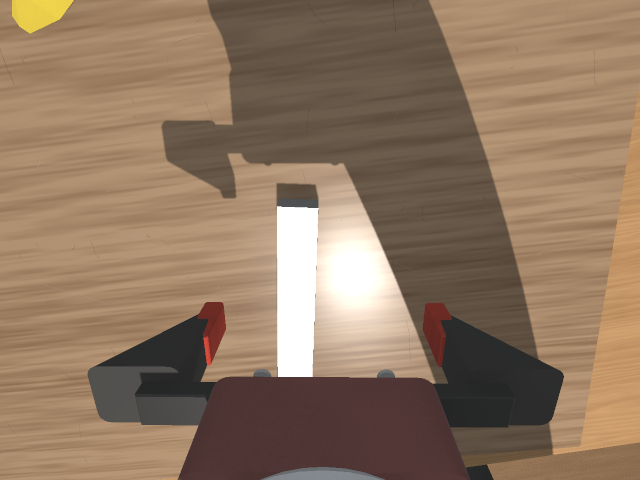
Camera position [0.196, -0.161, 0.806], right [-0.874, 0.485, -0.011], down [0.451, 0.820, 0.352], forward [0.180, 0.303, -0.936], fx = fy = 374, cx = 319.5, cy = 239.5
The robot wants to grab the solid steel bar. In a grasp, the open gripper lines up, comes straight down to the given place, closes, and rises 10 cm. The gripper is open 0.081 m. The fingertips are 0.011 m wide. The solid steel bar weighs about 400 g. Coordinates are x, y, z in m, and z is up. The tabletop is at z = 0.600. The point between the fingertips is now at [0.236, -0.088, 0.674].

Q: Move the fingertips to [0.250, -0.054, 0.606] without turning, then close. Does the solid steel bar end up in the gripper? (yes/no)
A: yes
